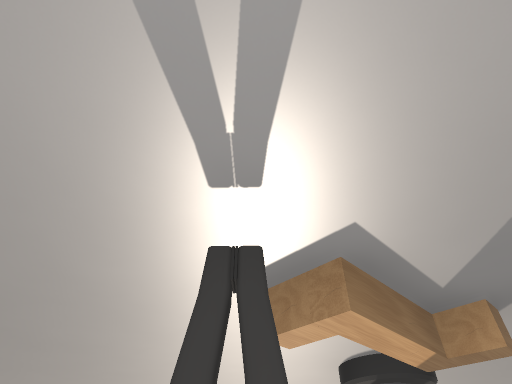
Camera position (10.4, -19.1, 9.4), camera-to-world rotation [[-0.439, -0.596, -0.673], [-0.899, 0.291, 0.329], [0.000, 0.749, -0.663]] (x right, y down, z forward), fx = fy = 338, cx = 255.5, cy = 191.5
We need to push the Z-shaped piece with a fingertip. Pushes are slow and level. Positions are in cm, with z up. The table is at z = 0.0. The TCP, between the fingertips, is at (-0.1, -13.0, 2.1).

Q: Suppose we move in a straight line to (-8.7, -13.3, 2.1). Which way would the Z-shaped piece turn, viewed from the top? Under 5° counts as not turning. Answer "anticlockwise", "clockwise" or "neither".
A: anticlockwise
